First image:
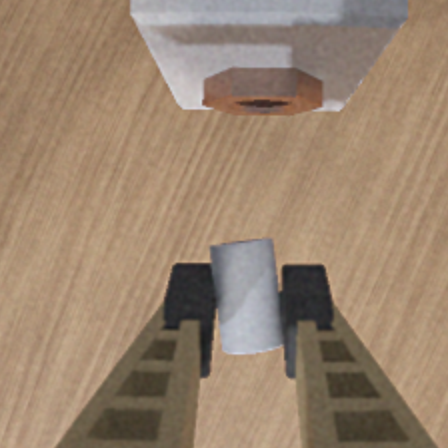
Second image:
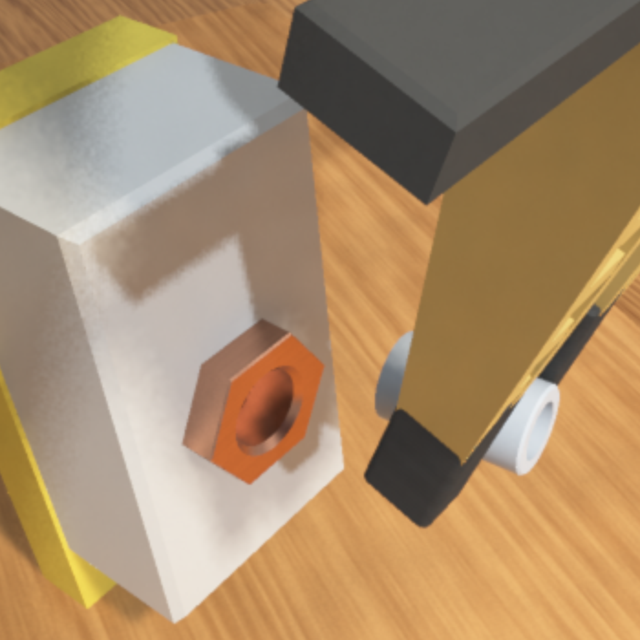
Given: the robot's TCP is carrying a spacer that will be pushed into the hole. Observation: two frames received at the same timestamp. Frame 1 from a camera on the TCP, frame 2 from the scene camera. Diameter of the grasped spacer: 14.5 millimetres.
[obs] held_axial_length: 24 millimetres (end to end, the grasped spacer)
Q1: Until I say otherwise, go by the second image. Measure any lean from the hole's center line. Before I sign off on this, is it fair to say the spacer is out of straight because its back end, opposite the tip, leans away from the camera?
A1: Yes

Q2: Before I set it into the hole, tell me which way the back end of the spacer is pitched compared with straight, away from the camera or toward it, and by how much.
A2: Away from the camera by 6°

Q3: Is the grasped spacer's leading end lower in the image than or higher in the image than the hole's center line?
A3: higher

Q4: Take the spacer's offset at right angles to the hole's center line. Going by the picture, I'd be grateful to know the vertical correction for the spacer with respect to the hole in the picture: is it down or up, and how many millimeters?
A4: Down, 15.8 mm

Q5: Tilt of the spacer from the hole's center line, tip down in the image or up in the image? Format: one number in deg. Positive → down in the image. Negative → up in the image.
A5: 5

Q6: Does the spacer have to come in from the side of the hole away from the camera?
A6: No

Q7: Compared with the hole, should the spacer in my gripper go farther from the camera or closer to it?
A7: It should go farther from the camera.
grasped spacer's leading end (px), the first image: [240, 241]
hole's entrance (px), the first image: [262, 106]
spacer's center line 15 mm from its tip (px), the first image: [249, 307]
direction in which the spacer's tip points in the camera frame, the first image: [-0.12, -0.98, -0.13]
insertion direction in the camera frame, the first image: [0.01, -1.00, -0.09]
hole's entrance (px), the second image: [270, 411]
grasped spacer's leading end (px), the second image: [398, 375]
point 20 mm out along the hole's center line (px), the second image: [349, 454]
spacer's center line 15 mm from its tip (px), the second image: [484, 409]
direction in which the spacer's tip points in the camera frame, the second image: [-0.87, -0.34, 0.35]
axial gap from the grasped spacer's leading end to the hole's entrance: 37.2 mm
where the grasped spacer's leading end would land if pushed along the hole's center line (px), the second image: [227, 290]
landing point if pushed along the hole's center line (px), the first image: [242, 79]

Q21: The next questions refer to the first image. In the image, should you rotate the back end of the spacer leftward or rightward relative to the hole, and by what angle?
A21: Leftward, 7°

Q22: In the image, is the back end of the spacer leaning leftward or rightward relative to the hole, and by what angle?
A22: Rightward, 7°

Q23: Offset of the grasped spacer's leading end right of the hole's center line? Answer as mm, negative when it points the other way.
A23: -5.2

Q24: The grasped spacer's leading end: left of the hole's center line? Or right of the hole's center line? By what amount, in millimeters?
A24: 5.2 mm left
